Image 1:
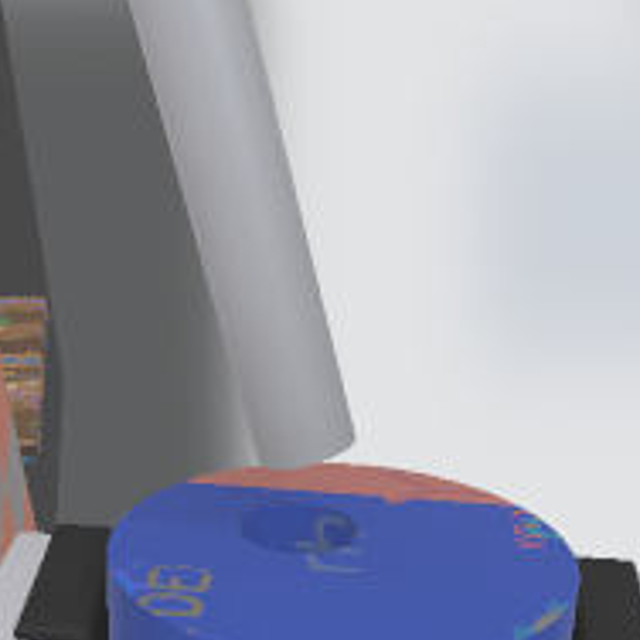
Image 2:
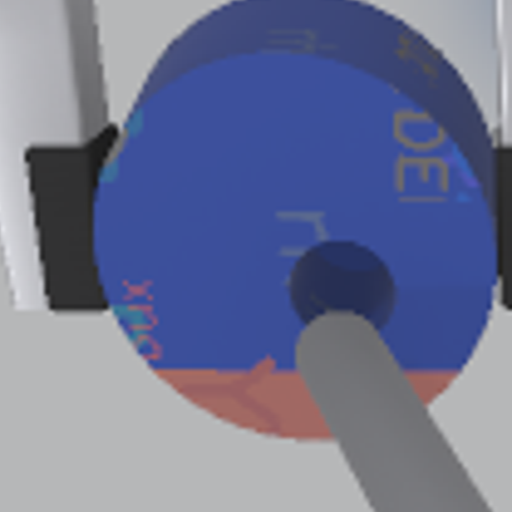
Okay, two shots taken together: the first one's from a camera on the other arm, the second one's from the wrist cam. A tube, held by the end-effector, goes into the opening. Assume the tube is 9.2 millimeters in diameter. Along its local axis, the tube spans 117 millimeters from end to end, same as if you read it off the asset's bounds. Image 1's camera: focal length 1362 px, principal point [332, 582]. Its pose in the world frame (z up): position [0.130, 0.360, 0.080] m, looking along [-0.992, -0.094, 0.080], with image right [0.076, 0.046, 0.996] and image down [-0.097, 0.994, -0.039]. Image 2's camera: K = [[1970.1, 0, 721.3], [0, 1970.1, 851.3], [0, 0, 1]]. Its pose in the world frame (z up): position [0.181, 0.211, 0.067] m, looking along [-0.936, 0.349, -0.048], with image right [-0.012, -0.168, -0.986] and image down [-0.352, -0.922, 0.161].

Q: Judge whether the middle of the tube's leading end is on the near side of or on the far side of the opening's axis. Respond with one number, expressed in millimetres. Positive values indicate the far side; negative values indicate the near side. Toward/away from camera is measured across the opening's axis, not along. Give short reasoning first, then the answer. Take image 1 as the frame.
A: Image 1: tip at [306, 448], opening at [297, 527]
Image 2: tip at [339, 354], opening at [342, 292]
Let g be the gap along the axis, d the offset away from image 1's camera, and s the offset to the right in image 1
s ≈ 0.5 mm
In image 1 it looks 7.2 mm out along the axis: 0.92 g + 0.4 d = 7.2
In image 2 it looks 6.2 mm out along the axis: 0.38 g + 0.89 d + 0.27 s = 6.2
Solving: g = 6.0 mm, d = 4.3 mm
Answer: 4.3
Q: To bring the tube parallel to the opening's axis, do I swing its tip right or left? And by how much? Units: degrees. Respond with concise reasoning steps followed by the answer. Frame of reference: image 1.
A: Tip at [306, 448]
30 mm back along its center line: [217, 110]
If it were straight, that would be at [324, 100]
The difference has a component of 105.7 px left
At about 12.33 px/mm, that's 105.7 / 12.33 = 8.6 mm
Its tail end leans asin(8.6 / 30) = 17° that way, so its tip points right
Answer: left, 17°
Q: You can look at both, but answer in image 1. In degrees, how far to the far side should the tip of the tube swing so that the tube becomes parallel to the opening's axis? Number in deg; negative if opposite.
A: 0
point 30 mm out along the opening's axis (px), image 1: [314, 185]
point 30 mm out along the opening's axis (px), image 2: [319, 415]
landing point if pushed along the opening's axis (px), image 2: [343, 331]
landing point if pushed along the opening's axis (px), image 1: [303, 509]
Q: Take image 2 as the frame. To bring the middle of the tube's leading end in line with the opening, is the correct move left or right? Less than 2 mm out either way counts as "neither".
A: neither
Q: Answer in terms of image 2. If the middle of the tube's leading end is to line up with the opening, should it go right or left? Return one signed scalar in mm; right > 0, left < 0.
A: -0.8
